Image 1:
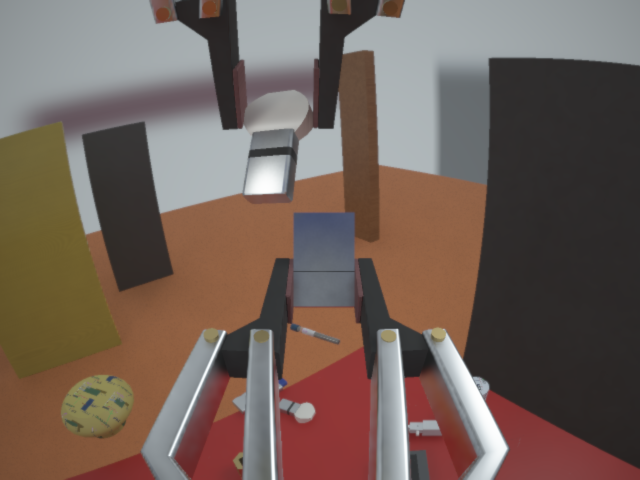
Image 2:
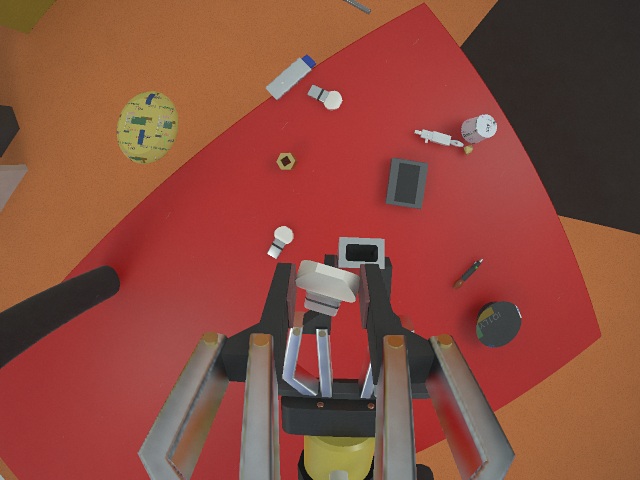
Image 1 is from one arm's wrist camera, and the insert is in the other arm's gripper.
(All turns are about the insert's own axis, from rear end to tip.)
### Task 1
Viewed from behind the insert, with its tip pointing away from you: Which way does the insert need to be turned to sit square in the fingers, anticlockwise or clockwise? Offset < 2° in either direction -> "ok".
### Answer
anticlockwise
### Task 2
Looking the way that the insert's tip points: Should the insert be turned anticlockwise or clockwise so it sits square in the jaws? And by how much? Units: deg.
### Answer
16° anticlockwise
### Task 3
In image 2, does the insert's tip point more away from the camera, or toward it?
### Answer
away
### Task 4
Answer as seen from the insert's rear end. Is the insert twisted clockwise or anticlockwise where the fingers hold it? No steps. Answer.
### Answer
clockwise
